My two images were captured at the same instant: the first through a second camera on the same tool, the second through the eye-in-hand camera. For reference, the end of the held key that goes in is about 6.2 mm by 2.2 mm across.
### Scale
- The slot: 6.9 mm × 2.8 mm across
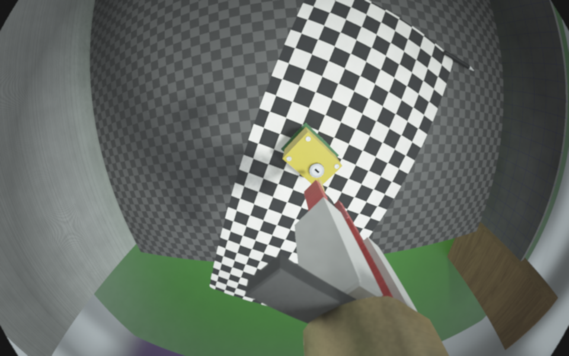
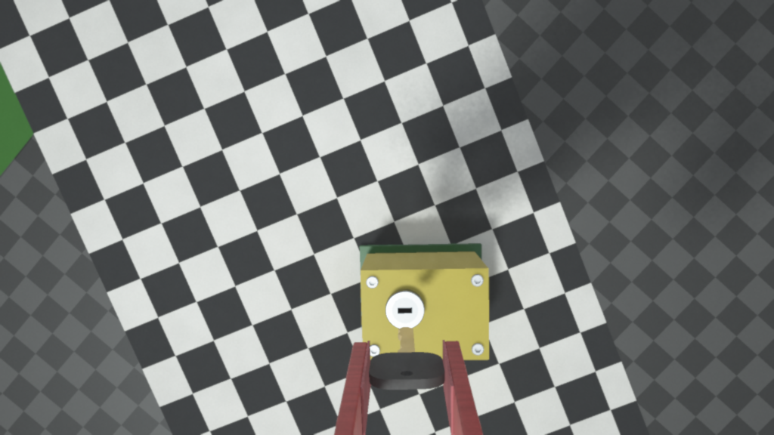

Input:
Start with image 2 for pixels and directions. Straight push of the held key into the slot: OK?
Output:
Yes. It's lined up and straight, so slide it straight in.
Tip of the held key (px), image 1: [319, 180]
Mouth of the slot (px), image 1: [316, 170]
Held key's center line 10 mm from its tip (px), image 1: [320, 183]
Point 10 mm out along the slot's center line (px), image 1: [317, 173]
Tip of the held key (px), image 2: [405, 329]
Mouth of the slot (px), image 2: [404, 310]
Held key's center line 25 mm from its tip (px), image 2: [406, 350]
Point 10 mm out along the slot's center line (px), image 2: [405, 316]
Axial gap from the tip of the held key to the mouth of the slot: 29 mm
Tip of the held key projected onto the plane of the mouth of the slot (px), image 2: [405, 310]
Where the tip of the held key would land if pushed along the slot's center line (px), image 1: [316, 170]
